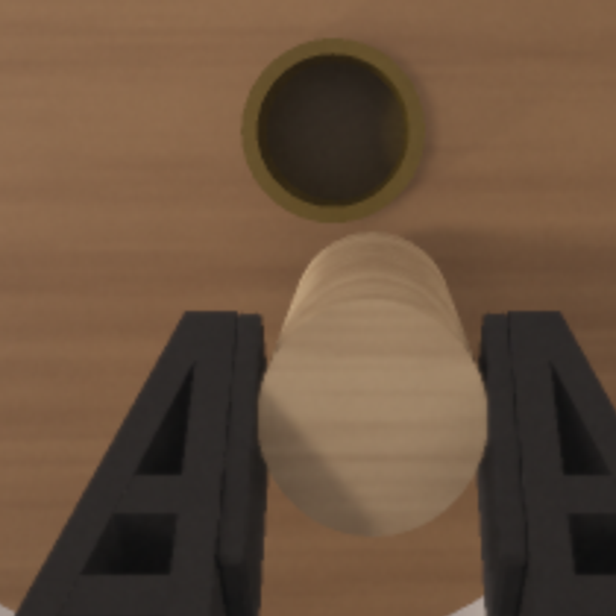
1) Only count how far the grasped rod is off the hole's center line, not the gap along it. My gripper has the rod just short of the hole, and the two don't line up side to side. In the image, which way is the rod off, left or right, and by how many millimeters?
Right, 5.2 mm
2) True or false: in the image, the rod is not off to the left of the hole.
True
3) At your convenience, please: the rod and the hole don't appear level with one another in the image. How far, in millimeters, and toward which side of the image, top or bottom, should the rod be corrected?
Toward the top, 22.8 mm
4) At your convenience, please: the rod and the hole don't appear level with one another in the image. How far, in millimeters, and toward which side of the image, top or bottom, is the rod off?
Toward the bottom, 22.8 mm
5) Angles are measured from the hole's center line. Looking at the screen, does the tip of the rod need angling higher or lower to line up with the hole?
Lower
